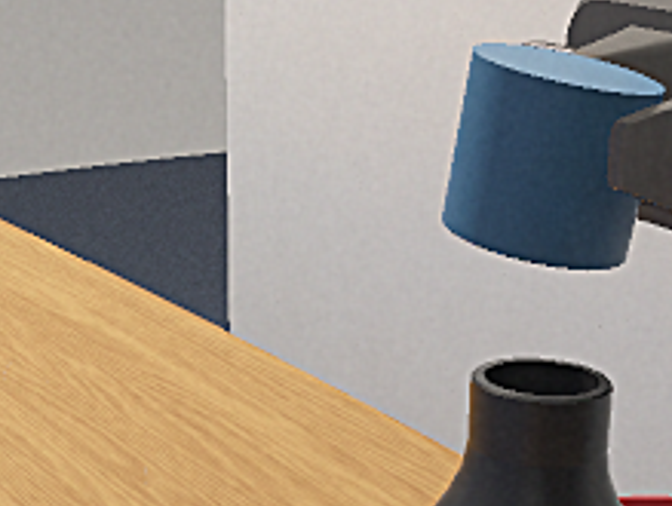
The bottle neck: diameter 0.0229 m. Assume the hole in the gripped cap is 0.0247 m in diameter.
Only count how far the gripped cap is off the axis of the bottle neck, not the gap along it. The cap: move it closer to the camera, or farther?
Closer

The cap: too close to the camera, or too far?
Too far

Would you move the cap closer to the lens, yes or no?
Yes

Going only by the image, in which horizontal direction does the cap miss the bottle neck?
Leftward

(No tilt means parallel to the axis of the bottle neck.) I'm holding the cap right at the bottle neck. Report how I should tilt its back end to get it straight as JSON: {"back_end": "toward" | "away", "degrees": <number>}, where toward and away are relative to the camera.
{"back_end": "away", "degrees": 3}

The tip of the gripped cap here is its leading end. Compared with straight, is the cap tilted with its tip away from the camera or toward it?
It's tilted with its tip away from the camera.

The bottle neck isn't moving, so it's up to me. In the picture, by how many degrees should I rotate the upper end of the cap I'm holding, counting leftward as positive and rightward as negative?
9°

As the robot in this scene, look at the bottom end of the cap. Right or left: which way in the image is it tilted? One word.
left
